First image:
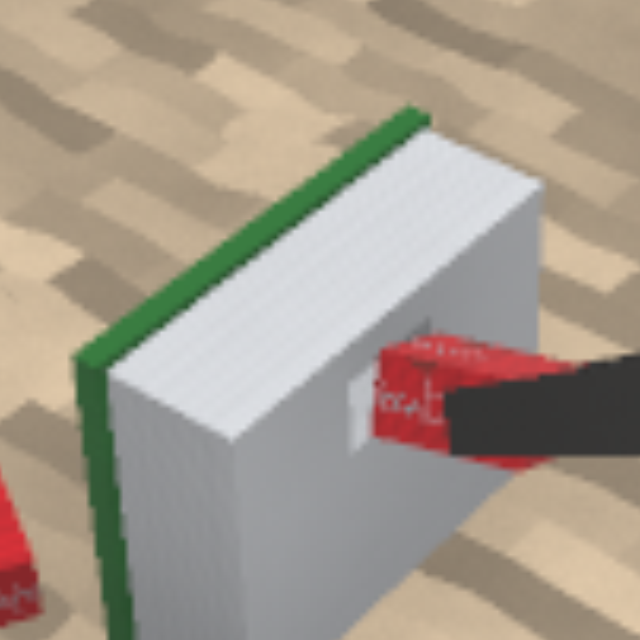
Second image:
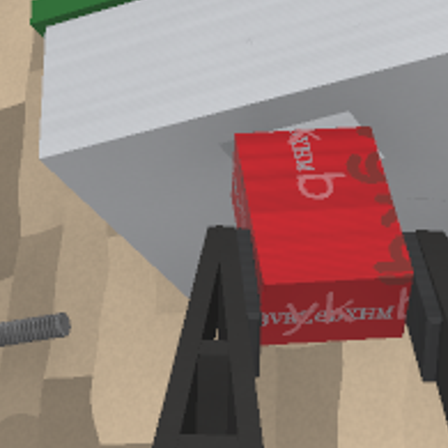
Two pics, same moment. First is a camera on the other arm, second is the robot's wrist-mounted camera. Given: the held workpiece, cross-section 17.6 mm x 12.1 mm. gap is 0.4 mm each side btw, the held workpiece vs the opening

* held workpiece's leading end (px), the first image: (403, 382)
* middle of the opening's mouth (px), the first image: (392, 383)
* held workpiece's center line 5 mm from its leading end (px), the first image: (435, 390)
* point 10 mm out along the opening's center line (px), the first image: (449, 413)
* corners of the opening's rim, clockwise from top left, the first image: (349, 384), (432, 314), (432, 383), (351, 453)
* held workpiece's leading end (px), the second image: (299, 160)
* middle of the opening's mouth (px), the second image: (301, 151)
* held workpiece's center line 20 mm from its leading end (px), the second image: (329, 288)
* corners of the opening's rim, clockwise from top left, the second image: (218, 144), (349, 111), (385, 158), (257, 188)
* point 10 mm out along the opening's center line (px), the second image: (307, 220)
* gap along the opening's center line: 2.1 mm
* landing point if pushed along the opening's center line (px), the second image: (298, 146)
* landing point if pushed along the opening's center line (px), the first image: (392, 376)

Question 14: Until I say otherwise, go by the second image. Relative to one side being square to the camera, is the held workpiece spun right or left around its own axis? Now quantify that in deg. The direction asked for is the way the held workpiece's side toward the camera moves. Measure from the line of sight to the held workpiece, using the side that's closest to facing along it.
right, 13°

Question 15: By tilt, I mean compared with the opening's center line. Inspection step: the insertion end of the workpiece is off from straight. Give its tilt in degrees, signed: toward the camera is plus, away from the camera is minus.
-10°

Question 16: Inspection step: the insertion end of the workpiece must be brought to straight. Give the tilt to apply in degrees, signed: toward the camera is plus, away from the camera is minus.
10°

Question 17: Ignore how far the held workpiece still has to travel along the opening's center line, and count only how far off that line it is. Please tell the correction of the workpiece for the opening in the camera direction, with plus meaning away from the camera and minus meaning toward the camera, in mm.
+1.2 mm

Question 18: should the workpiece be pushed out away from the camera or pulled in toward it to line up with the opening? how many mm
pushed out away from the camera, 1.2 mm

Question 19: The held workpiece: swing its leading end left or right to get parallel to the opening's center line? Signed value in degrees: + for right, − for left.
7

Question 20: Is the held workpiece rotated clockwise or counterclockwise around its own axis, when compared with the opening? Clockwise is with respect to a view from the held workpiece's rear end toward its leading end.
clockwise

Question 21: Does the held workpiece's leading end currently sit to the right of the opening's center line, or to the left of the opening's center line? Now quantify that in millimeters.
left, 0.4 mm
